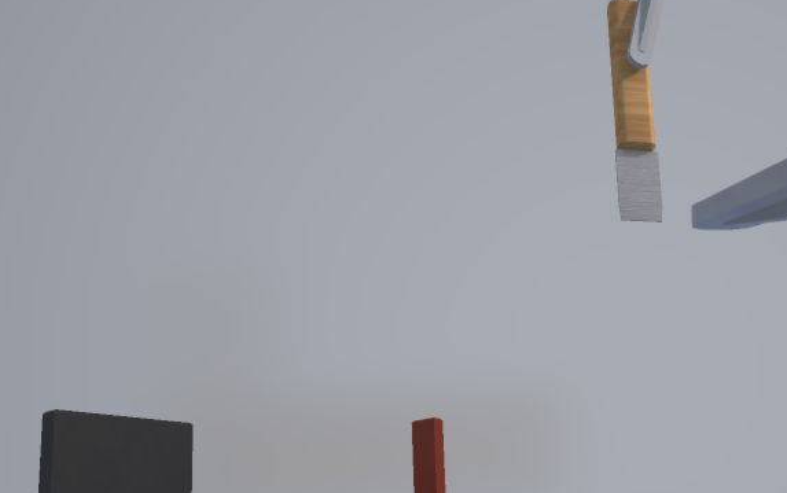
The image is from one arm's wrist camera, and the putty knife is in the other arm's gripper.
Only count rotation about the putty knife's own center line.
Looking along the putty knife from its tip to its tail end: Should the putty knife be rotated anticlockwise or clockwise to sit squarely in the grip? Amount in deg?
10 degrees clockwise
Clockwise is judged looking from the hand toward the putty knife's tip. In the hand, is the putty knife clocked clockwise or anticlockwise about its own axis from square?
Clockwise
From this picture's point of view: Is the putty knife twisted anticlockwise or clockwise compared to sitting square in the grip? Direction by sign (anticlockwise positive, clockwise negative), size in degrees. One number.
10
